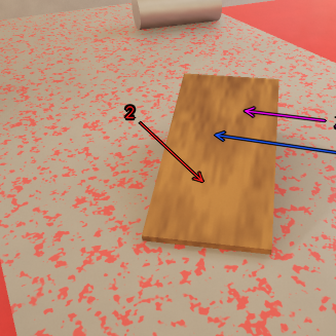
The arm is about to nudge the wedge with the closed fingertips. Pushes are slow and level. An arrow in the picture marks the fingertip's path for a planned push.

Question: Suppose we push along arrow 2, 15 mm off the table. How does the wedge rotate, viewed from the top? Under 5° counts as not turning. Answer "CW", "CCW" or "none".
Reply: CCW
